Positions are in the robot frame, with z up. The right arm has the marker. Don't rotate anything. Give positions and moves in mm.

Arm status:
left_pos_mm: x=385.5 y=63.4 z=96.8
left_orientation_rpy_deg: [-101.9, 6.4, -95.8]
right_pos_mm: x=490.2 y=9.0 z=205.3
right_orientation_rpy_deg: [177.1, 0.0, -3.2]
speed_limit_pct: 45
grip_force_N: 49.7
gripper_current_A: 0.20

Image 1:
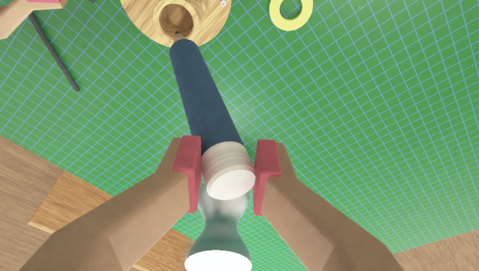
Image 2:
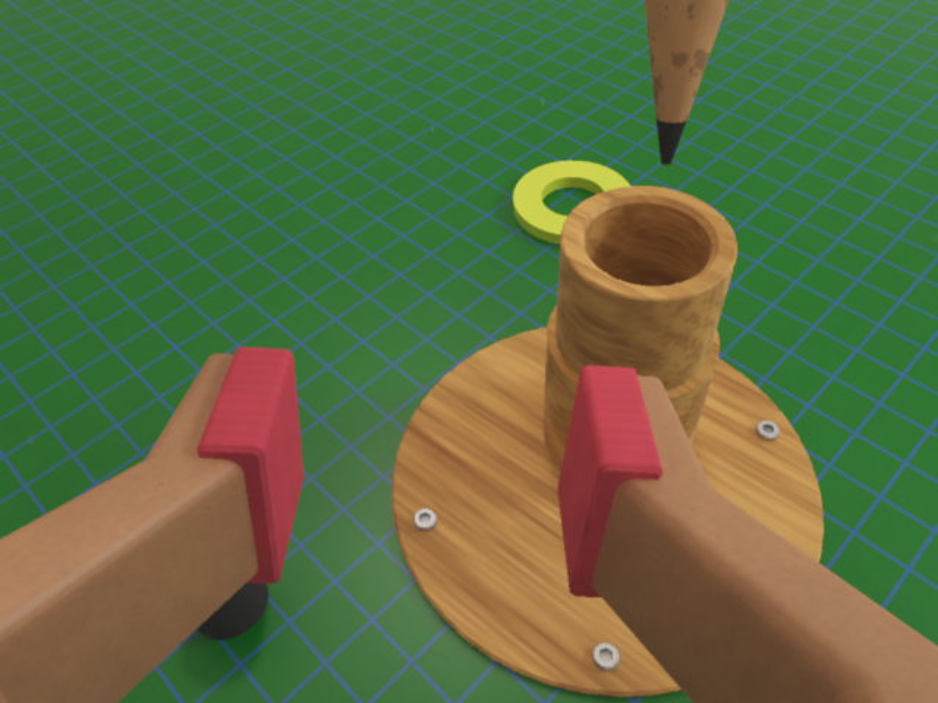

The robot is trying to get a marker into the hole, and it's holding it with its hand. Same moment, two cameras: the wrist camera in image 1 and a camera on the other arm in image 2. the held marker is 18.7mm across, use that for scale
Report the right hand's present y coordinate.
9.0 mm
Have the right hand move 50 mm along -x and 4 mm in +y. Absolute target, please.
x=440.2 y=13.0 z=205.3
